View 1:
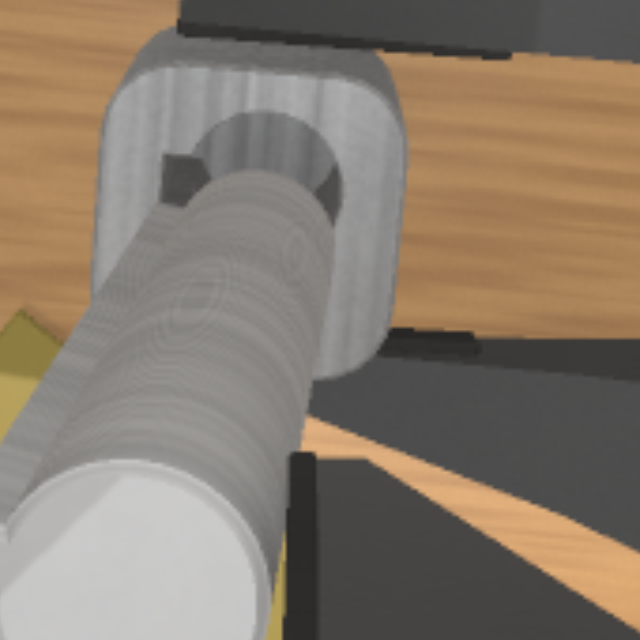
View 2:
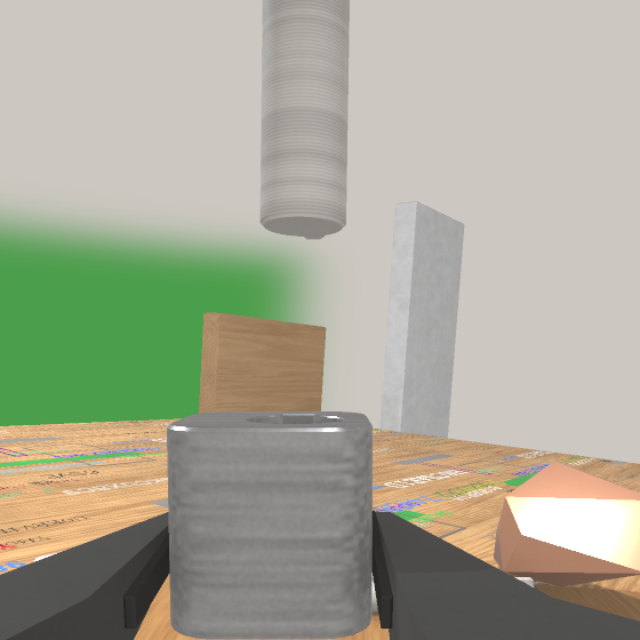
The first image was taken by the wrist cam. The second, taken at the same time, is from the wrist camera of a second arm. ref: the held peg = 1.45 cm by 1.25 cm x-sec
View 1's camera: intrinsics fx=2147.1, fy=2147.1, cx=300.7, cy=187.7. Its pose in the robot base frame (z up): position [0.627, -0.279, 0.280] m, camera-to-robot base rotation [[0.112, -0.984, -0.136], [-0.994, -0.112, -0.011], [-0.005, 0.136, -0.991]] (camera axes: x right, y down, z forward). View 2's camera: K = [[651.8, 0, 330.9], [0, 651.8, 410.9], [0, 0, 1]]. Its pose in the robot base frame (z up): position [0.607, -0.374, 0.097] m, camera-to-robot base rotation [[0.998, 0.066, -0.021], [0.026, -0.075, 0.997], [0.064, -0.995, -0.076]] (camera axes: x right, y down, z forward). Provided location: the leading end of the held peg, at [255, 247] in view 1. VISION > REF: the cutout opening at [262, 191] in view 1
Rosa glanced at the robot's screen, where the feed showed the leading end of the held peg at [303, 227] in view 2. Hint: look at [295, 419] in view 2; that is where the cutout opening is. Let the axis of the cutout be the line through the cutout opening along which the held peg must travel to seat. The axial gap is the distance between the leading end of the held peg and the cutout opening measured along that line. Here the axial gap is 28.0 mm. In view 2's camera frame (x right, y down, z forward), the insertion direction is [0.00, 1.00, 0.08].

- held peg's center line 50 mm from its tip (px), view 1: [186, 438]
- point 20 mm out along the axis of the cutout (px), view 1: [256, 240]
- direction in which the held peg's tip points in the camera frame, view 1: [0.05, -0.18, 0.98]
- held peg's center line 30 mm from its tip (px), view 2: [306, 16]
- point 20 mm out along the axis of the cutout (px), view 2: [294, 282]
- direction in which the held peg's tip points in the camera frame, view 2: [-0.02, 1.00, 0.03]
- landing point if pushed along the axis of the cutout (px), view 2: [303, 419]
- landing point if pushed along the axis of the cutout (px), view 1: [263, 177]
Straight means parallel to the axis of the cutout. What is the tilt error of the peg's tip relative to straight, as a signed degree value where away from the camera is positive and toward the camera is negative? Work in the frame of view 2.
-3°
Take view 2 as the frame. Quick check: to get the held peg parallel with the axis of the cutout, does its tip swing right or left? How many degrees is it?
right, 1°
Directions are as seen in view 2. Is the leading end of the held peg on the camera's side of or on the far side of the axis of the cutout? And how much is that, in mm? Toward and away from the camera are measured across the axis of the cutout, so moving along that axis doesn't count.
0 mm
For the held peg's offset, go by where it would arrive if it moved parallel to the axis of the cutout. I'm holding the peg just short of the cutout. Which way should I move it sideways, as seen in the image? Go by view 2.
Left.
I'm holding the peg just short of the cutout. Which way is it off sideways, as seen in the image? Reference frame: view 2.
Right.
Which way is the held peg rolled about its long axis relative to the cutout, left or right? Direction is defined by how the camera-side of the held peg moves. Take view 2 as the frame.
left
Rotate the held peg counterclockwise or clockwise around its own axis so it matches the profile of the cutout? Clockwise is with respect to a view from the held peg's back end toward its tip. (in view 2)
counterclockwise
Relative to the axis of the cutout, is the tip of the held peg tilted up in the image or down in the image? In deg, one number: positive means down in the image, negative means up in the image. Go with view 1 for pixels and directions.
1
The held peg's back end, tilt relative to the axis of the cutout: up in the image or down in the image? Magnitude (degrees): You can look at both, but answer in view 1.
up, 1°
